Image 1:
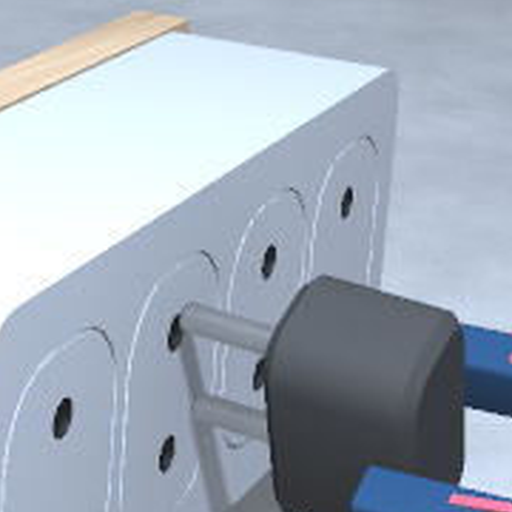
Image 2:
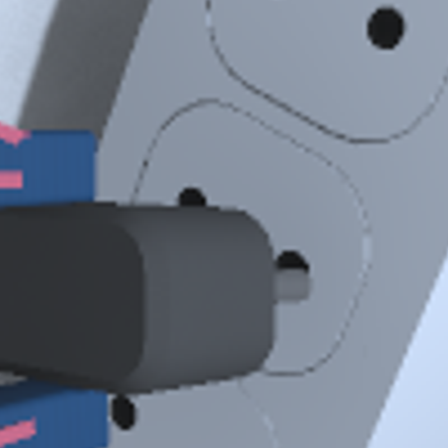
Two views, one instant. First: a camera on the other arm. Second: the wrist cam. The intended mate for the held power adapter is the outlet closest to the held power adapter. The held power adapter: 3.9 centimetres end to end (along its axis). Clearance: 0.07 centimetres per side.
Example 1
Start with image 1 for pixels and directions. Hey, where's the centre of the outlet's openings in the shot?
(171, 393)
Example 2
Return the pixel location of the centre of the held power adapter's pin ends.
(190, 360)
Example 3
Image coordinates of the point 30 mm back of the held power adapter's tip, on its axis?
(379, 420)
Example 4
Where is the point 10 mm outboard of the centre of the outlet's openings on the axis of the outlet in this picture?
(235, 408)
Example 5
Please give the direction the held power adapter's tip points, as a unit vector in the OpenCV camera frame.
[-0.89, -0.25, 0.39]
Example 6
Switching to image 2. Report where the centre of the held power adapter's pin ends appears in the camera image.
(245, 280)
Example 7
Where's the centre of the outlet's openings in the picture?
(240, 238)
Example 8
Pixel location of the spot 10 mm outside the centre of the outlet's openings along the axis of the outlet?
(196, 244)
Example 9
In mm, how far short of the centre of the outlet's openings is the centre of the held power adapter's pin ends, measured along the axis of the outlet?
0.6 mm
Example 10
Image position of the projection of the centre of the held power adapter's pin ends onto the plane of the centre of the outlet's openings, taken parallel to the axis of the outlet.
(248, 280)
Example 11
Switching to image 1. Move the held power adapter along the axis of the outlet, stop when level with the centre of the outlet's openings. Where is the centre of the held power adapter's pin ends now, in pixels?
(186, 360)
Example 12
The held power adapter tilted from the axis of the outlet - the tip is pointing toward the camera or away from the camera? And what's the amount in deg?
Away, 1 degree
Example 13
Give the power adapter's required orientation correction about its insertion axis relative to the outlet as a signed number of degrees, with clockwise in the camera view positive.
26°
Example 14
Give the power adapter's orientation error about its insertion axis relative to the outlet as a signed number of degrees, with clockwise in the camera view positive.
-26°
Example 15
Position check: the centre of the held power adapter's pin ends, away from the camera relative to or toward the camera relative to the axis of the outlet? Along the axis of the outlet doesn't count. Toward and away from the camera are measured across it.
Away
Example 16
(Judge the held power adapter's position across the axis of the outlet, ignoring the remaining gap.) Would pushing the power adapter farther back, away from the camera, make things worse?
Yes
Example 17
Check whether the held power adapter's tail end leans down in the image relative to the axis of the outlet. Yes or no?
Yes
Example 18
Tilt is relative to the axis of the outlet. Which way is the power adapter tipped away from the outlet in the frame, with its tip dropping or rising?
rising
